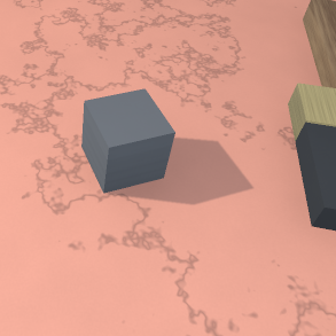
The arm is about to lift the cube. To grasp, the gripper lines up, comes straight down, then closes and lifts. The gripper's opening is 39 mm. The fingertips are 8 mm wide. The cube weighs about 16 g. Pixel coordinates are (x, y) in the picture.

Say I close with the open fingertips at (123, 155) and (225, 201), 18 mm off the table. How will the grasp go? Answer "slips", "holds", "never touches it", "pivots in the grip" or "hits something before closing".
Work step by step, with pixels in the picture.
Way in: a finger hits the cube at (116, 145).
Answer: hits something before closing
